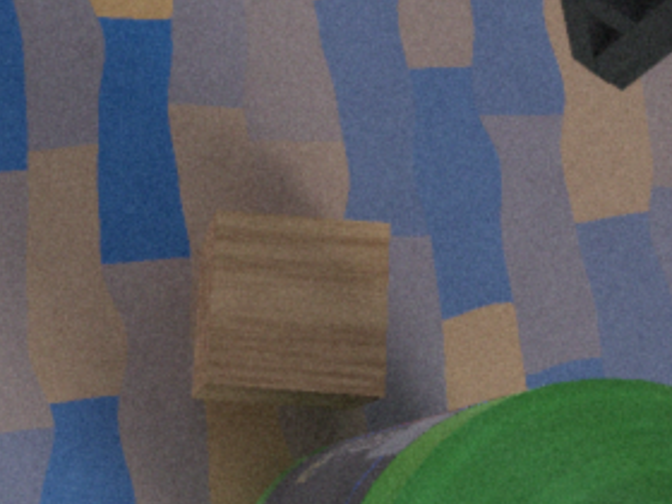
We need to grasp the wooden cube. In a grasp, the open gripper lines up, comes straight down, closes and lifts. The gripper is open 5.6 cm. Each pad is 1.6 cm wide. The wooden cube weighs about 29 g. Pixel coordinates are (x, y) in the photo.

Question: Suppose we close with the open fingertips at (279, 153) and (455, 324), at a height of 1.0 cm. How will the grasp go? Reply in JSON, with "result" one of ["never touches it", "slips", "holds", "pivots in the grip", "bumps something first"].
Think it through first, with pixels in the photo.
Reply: Way in: clear.
The fingers overlap it by 2.7 cm from their tips.
They meet a corner or a slope.
That's too steep for friction to hold.
Answer: {"result": "slips"}
